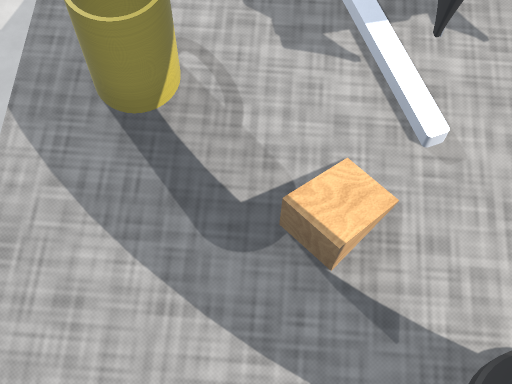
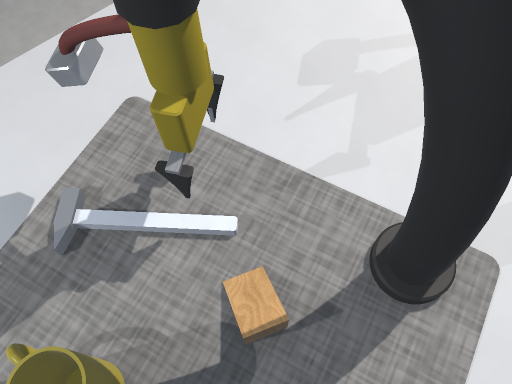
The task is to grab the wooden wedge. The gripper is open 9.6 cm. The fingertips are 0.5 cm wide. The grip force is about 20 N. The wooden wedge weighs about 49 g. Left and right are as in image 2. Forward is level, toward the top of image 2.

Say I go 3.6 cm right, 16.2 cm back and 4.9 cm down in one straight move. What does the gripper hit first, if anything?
Nothing
